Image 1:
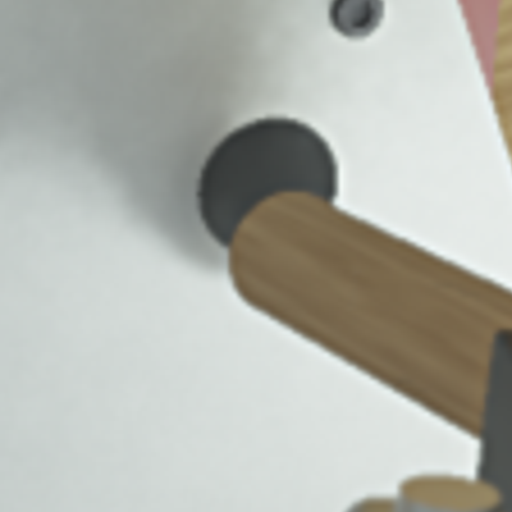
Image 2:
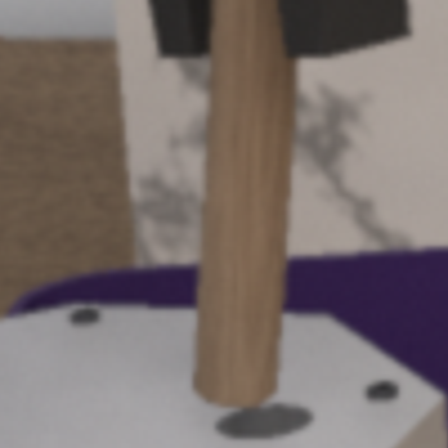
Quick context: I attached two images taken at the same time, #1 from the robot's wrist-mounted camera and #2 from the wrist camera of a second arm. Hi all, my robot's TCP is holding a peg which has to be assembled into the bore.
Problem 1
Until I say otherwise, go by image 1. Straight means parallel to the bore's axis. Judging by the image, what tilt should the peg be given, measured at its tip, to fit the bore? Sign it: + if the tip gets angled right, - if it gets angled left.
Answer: 11.1°

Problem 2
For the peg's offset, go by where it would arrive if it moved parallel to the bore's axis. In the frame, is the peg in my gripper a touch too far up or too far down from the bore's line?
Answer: down

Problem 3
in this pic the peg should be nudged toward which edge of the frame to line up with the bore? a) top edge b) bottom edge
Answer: a
